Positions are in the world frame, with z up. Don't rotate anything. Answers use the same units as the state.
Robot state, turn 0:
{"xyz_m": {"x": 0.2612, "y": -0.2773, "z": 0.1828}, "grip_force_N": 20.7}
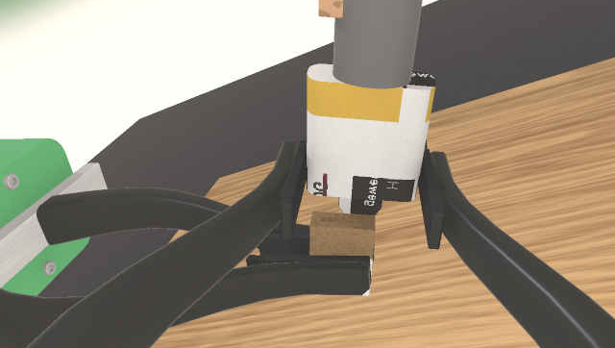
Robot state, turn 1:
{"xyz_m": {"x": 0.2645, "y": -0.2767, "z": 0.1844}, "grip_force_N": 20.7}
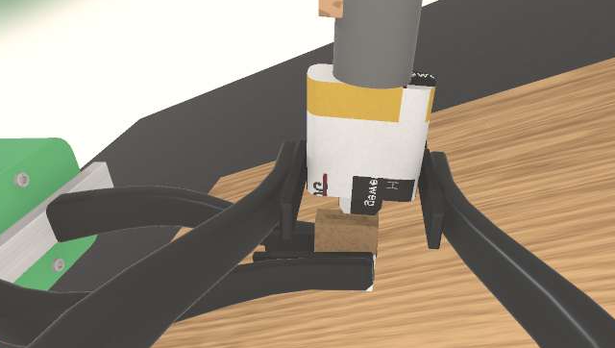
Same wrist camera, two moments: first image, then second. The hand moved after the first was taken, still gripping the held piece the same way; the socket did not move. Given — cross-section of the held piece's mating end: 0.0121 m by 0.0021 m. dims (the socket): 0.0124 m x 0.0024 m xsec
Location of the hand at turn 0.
{"x": 0.2612, "y": -0.2773, "z": 0.1828}
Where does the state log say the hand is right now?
{"x": 0.2645, "y": -0.2767, "z": 0.1844}
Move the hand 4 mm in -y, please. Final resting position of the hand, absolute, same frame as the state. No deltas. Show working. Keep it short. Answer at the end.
Now at {"x": 0.2645, "y": -0.2767, "z": 0.1844}
Move by {"x": 0.0000, "y": -0.0040, "z": 0.0000}
x: 0.2645 + 0.0000 = 0.2645
y: -0.2767 - 0.0040 = -0.2807
z: 0.1844 + 0.0000 = 0.1844
So: {"x": 0.2645, "y": -0.2807, "z": 0.1844}
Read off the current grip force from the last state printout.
20.7 N
